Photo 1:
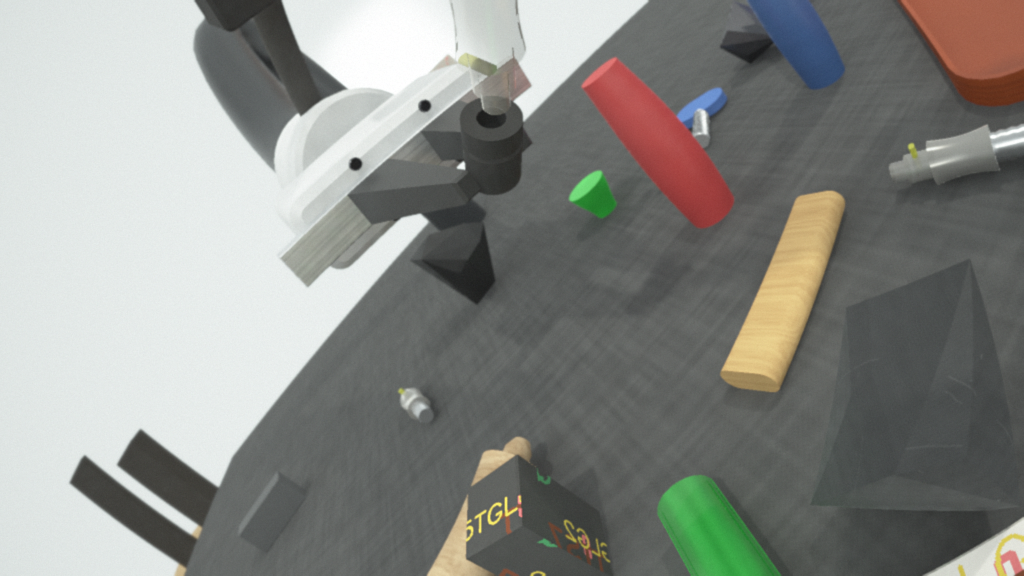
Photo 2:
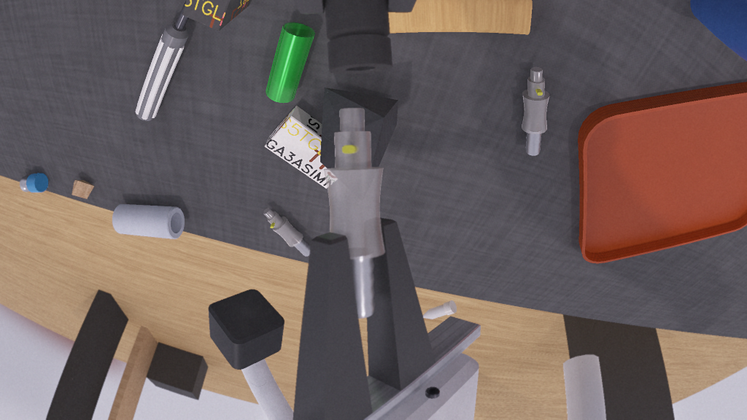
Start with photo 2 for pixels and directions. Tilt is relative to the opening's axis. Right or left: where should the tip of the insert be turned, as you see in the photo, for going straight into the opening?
left
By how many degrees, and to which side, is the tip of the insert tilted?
3° to the right
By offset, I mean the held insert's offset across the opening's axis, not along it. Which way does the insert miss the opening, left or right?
left
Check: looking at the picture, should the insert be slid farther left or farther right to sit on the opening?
Farther right
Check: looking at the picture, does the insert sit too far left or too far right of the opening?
Too far left
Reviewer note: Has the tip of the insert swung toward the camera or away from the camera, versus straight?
The tip has swung 3° away from the camera.
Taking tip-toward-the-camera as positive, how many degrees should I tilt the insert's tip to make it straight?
3 degrees
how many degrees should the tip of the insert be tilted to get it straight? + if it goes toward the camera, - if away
+3°
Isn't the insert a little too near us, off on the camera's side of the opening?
No
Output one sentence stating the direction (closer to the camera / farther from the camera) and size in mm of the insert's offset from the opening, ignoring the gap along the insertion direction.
The insert is 5 mm farther from the camera.
